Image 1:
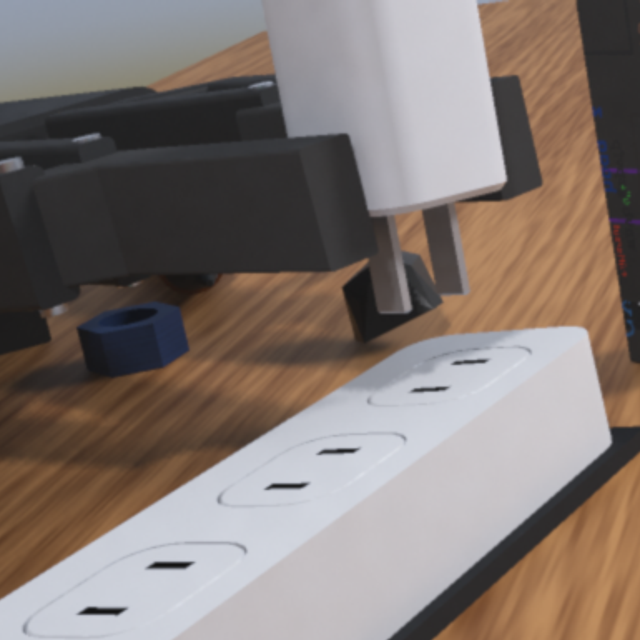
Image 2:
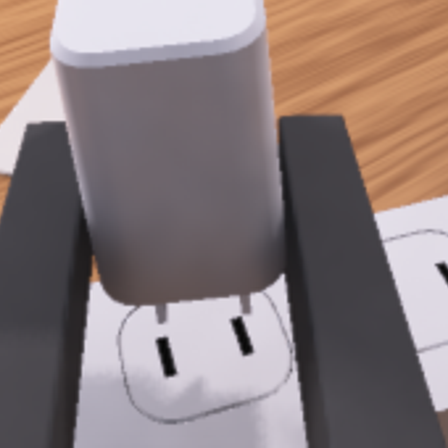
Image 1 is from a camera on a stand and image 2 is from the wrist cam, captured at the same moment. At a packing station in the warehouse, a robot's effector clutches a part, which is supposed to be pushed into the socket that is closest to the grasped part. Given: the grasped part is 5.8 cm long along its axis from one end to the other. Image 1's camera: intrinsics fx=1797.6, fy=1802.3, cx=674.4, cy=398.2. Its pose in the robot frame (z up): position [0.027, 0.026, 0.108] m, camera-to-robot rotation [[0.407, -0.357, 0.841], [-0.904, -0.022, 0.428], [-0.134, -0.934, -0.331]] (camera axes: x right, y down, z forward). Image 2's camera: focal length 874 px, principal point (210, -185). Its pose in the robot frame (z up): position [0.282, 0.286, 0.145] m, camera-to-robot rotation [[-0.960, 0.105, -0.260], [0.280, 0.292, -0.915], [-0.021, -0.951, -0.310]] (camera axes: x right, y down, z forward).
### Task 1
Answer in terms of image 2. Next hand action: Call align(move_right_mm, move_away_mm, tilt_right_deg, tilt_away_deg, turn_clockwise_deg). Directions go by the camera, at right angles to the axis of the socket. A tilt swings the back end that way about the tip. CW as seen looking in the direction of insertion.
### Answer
align(0.0, 1.8, 6, 1, -14)
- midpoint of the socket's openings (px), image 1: (450, 375)
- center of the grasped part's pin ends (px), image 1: (424, 303)
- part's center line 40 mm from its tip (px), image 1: (378, 48)
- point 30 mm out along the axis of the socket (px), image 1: (404, 193)
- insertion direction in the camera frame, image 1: [0.20, 0.93, 0.30]
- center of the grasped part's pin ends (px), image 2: (204, 301)
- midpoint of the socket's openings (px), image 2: (204, 346)
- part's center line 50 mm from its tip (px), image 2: (165, 36)
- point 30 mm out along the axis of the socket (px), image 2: (203, 203)
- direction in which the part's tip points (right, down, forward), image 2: [0.10, 0.91, 0.39]
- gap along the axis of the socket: 12 mm
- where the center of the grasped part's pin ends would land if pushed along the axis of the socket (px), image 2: (204, 356)
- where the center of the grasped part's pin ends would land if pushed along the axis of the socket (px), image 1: (442, 375)

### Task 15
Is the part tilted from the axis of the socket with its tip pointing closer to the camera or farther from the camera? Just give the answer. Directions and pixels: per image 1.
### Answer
closer

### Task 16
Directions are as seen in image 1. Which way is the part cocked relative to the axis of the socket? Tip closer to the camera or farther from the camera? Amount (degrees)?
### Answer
closer, 5 deg
